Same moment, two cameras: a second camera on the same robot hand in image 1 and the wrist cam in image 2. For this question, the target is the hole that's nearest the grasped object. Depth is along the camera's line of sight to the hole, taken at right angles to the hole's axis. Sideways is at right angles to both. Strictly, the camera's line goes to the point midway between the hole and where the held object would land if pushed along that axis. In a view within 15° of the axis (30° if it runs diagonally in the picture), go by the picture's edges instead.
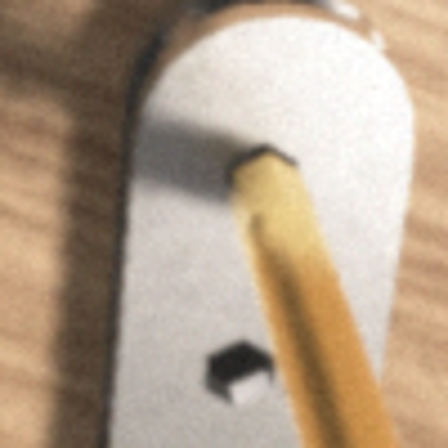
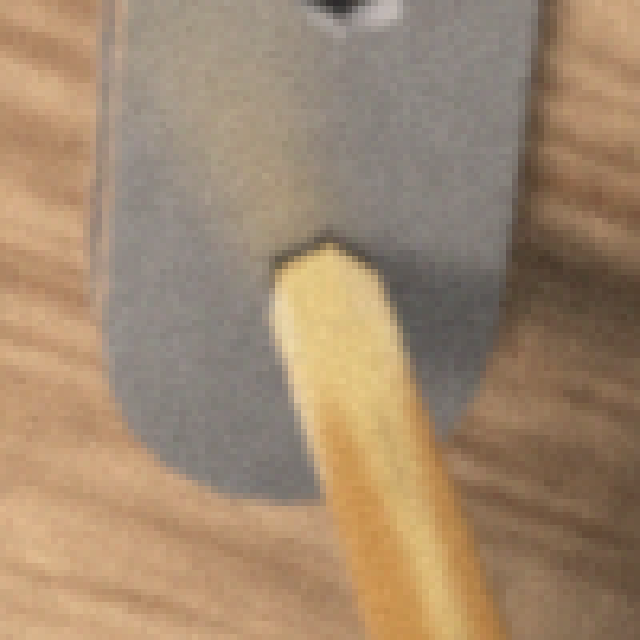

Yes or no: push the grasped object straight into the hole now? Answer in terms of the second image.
Yes. It's lined up and straight, so slide it straight in.
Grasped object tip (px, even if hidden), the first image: [265, 187]
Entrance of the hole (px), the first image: [261, 179]
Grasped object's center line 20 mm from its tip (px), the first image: [301, 297]
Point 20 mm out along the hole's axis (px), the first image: [297, 288]
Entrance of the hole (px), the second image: [321, 286]
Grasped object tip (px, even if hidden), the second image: [322, 294]
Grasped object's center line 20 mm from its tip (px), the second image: [376, 449]
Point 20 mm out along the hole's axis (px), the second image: [374, 440]
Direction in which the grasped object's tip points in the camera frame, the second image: [0.03, -0.57, 0.82]
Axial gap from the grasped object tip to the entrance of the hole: 1.4 mm
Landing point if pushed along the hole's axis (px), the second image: [319, 284]
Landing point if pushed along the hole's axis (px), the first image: [262, 180]
